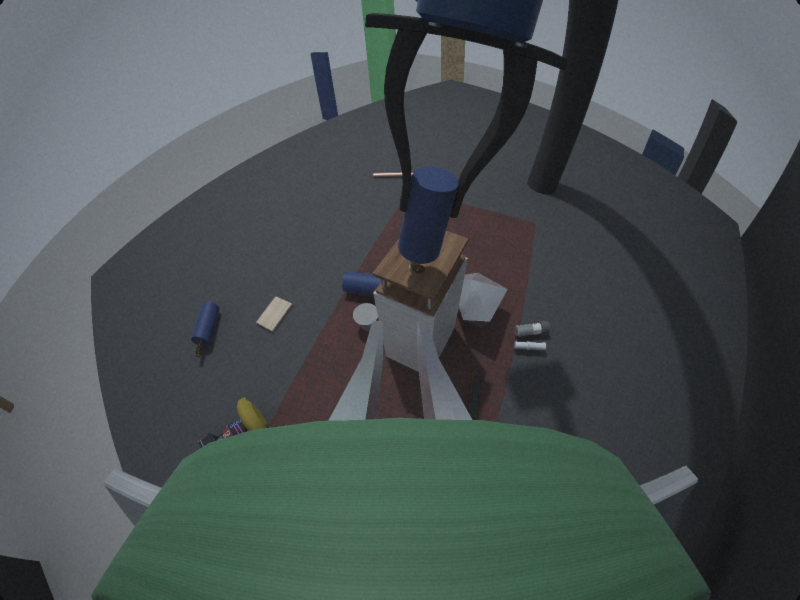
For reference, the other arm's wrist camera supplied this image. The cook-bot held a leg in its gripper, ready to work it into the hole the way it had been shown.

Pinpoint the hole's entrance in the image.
[419, 269]
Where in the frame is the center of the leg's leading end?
[414, 267]
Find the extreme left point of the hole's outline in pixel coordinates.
[413, 269]
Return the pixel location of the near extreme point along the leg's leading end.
[414, 271]
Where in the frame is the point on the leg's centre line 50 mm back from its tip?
[426, 216]
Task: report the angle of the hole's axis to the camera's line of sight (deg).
41°
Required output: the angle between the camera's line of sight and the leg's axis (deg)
42°
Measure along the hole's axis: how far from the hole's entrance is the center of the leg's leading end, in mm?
1.5 mm
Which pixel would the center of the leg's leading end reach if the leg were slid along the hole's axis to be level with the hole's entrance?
[414, 269]
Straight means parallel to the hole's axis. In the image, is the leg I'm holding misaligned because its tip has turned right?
No
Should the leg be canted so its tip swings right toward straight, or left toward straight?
Right
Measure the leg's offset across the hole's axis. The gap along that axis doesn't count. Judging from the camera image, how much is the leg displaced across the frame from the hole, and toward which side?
3.7 mm toward the left
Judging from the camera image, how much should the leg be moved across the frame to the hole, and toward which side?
3.7 mm toward the right
